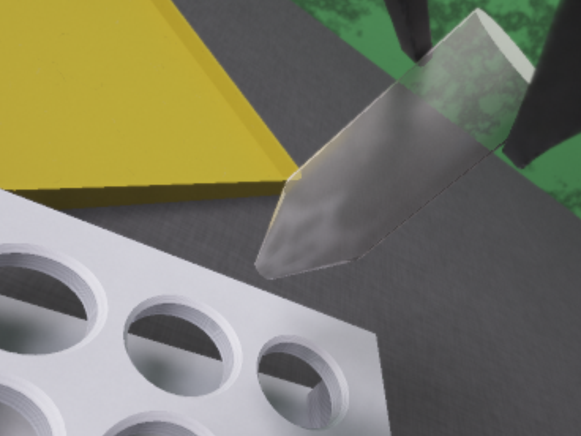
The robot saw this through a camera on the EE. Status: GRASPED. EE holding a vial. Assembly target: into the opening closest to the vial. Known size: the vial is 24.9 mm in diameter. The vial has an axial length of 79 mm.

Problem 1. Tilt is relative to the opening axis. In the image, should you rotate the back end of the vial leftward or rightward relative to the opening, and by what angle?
Leftward, 7°

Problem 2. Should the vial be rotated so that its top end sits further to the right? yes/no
no

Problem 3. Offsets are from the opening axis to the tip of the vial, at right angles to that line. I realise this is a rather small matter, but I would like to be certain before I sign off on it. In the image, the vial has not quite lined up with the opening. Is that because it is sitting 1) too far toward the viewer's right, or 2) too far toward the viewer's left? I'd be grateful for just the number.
1

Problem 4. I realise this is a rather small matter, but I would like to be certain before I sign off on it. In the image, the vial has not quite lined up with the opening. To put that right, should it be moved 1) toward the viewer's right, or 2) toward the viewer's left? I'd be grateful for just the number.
2
